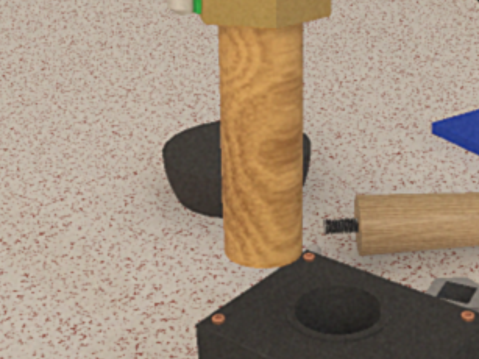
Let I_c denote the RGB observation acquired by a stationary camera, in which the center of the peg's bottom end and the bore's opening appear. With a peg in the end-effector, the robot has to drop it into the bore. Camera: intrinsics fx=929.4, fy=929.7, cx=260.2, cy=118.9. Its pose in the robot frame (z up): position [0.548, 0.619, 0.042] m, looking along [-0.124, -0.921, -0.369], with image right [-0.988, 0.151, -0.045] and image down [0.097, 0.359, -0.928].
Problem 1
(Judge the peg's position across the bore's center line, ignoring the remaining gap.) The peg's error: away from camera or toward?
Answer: Away from the camera.
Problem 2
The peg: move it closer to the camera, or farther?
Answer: Closer
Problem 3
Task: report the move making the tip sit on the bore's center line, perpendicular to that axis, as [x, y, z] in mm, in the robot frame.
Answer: [-22.3, 12.2, 0.0]
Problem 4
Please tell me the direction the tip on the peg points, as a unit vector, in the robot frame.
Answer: [0.04, 0.02, -1.00]
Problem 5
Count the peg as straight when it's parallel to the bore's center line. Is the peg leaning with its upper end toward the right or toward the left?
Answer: Its upper end is leaning toward the right.
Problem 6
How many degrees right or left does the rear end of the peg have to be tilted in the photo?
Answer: 2° left.
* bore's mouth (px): (338, 309)
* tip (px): (263, 249)
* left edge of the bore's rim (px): (294, 310)
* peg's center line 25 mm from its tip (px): (262, 180)
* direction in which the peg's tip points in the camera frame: [0.01, 0.94, 0.35]
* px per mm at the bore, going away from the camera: 1.7
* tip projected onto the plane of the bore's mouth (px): (265, 297)
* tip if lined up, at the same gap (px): (337, 259)
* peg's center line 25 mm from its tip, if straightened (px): (259, 181)
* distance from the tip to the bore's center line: 25.4 mm
